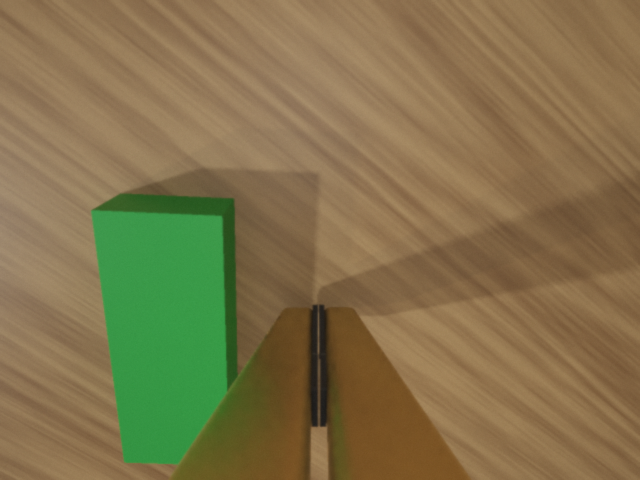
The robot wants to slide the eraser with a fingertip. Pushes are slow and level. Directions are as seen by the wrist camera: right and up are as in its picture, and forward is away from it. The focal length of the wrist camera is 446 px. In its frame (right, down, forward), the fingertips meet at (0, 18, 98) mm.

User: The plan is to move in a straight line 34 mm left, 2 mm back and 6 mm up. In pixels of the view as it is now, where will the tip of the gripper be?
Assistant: (158, 293)

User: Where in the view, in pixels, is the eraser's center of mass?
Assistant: (177, 335)

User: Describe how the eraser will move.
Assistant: It slides, and turns counterclockwise by about 40° (seen from above).
